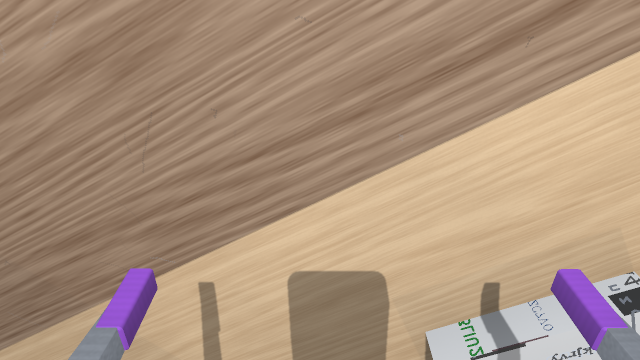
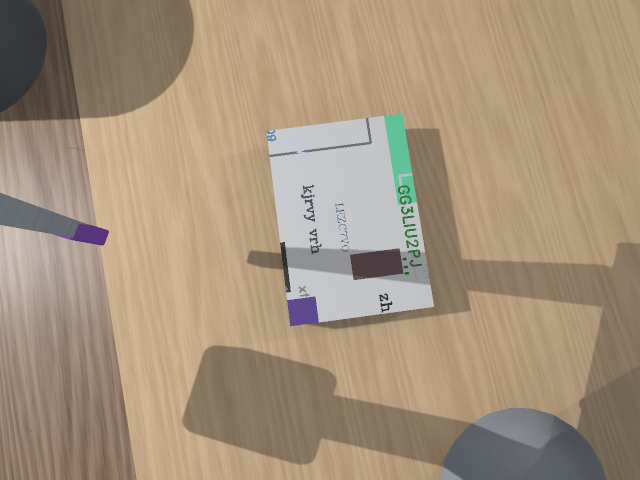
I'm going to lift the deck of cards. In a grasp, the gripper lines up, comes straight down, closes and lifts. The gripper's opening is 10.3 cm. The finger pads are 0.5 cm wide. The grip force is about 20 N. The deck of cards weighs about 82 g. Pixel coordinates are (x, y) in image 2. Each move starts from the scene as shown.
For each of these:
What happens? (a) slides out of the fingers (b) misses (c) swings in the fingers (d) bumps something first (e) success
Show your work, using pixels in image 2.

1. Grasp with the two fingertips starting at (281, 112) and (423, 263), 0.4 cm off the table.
Way in: a finger hits the deck of cards at (427, 267).
Answer: d

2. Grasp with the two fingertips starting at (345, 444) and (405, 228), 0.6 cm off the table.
Way in: a finger hits the deck of cards at (408, 211).
Answer: d

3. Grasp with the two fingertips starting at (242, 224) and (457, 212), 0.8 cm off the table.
Way in: clear.
The fingers overlap it by 1.0 cm from their tips.
Width at the pads: 6.3 cm
Once gripped, the pads press on it head-on.
Weight: about 82 g
Center of mass: (346, 219), 0.1 cm horizontally from the middle of where it's gripped
The pads can hold that.
Answer: e

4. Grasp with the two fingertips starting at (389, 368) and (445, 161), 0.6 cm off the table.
Way in: clear.
The fingers overlap it by 1.2 cm from their tips.
They meet a corner or a slope.
That's too steep for friction to hold.
Answer: a

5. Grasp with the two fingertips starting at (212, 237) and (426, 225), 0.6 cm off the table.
Way in: clear.
The fingers overlap it by 1.2 cm from their tips.
Width at the pads: 6.3 cm
Once gripped, the pads press on it head-on.
Weight: about 82 g
Center of mass: (346, 219), 0.5 cm horizontally from the middle of where it's gripped
The pads can hold that.
Answer: e

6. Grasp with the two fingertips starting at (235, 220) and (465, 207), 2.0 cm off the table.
Way in: clear.
Between the pads: nothing. They close 0.2 cm short of it.
Answer: b
